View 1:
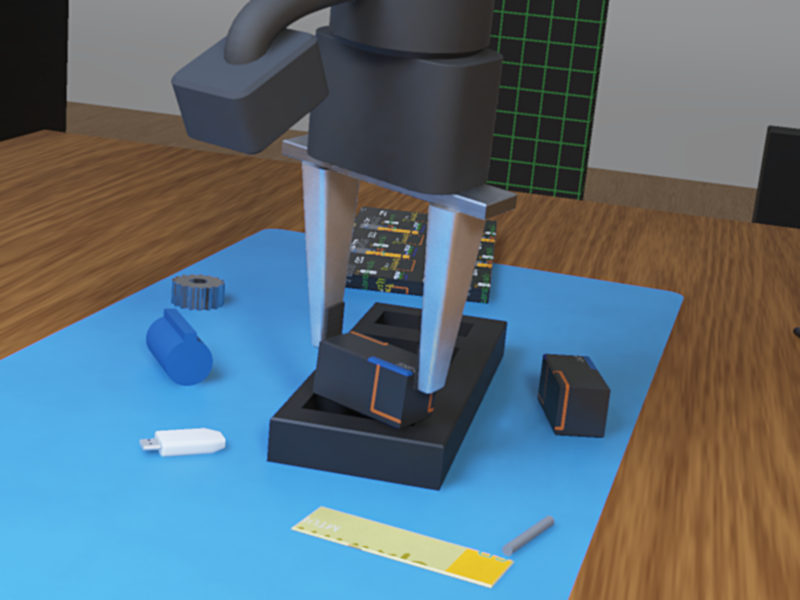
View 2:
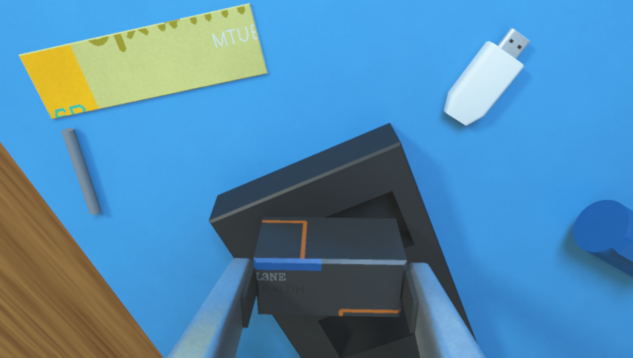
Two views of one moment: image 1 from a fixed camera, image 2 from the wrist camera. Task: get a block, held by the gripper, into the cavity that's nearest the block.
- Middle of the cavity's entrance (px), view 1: [363, 407]
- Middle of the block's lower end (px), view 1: [371, 405]
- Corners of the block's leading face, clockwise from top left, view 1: [315, 394], [346, 384], [428, 417], [398, 429]
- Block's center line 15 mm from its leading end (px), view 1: [376, 372]
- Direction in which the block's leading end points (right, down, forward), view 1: [-0.14, 0.94, 0.30]
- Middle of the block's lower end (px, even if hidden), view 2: [328, 243]
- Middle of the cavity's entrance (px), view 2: [342, 242]
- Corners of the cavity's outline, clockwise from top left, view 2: [268, 239], [392, 190], [414, 244], [297, 288]
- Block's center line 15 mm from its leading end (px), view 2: [329, 270]
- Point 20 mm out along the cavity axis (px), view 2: [347, 278]
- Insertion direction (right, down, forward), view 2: [-0.04, -0.46, 0.89]
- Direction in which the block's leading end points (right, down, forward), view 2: [0.02, -0.47, 0.88]
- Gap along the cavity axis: 2.5 mm
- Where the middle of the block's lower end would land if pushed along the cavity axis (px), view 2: [328, 239]
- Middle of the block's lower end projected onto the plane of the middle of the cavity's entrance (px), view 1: [371, 411]

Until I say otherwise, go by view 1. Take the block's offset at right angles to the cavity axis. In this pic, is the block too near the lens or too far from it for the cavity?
Too near

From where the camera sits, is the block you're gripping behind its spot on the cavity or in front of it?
In front

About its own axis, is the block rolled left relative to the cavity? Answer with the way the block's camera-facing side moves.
Yes

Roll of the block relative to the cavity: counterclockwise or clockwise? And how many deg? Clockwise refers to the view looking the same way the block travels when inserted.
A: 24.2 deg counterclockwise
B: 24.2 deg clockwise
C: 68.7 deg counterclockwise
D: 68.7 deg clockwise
B

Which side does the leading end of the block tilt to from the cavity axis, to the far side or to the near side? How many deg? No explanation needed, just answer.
1.3 deg to the far side

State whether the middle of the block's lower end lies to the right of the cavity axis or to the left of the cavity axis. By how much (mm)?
3.2 mm right

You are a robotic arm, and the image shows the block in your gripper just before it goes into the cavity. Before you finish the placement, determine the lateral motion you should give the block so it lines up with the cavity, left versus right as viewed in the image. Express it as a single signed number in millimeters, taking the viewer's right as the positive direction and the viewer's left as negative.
-3.2 mm
